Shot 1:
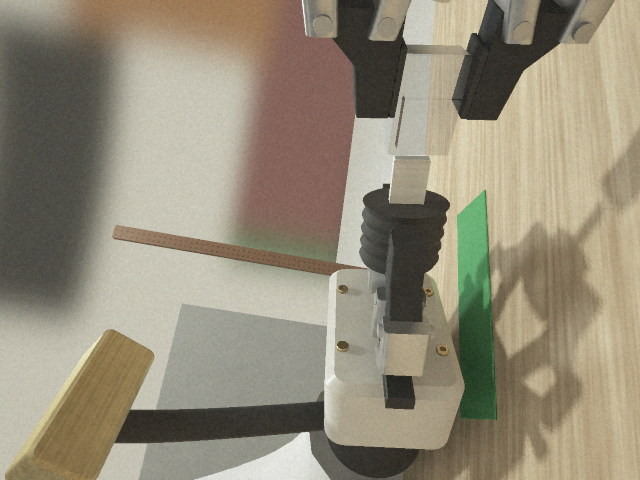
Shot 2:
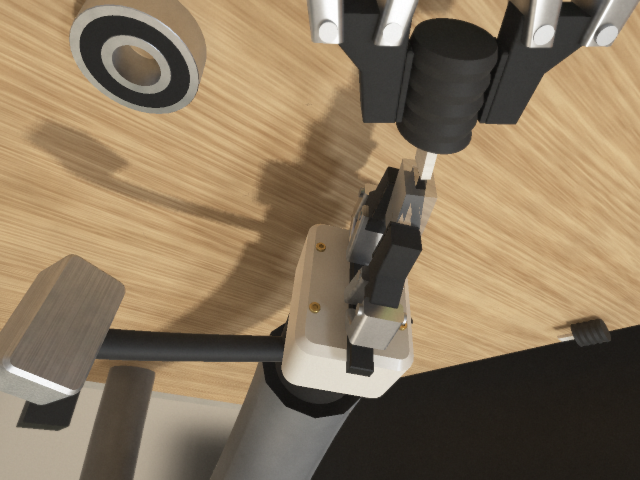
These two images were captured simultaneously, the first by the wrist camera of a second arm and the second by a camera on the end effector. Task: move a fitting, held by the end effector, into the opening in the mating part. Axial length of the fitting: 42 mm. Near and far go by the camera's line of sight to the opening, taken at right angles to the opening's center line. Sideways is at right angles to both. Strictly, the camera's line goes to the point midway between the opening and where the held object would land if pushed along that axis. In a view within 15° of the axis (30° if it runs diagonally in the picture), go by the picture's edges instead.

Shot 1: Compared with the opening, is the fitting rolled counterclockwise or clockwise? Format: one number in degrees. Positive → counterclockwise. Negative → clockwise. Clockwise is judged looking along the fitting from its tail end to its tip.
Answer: 5

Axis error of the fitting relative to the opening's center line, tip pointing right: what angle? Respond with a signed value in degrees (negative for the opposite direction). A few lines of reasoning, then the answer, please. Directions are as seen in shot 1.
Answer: Tip at (412, 157)
20 mm back along its center line: (404, 210)
If it were straight, that would be at (402, 207)
The difference has a component of 2.8 px right
At about 2.85 px/mm, that's 2.8 / 2.85 = 1.0 mm
Its tail end leans asin(1.0 / 20) = 3° that way, so its tip points left
=> -3

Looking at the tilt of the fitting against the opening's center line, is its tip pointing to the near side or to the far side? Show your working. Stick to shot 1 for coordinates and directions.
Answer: Tip at (412, 157)
20 mm back along its center line: (404, 210)
If it were straight, that would be at (402, 207)
The difference has a component of 2.2 px to the near side
At about 1.57 px/mm, that's 2.2 / 1.57 = 1.4 mm
Its tail end leans asin(1.4 / 20) = 4° that way, so its tip points to the far side
=> far side
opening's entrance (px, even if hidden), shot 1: (414, 147)
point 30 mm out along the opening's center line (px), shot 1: (399, 222)
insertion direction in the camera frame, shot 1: [0.03, -0.77, -0.63]
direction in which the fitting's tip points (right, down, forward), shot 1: [0.00, -0.82, -0.57]
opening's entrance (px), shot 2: (419, 177)
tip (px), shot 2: (422, 169)
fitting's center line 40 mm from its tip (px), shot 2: (452, 45)
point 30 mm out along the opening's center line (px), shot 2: (448, 96)
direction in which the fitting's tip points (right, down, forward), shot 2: [-0.01, 0.68, 0.73]
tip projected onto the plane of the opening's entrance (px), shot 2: (419, 177)
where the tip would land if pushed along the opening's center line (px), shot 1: (414, 147)

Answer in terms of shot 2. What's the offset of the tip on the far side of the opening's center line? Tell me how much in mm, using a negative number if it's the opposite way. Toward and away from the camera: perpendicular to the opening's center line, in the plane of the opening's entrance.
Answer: -0.1
